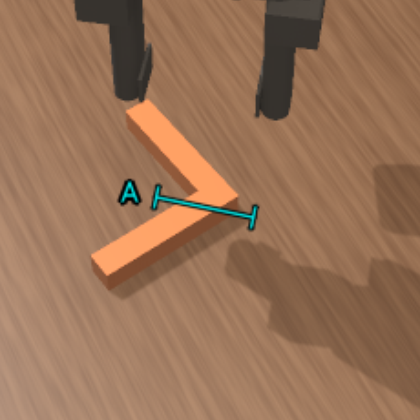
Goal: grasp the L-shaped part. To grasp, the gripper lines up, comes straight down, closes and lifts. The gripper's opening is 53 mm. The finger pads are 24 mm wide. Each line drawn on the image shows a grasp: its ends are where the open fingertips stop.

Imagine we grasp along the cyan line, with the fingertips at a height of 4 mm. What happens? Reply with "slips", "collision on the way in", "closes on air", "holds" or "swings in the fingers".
holds
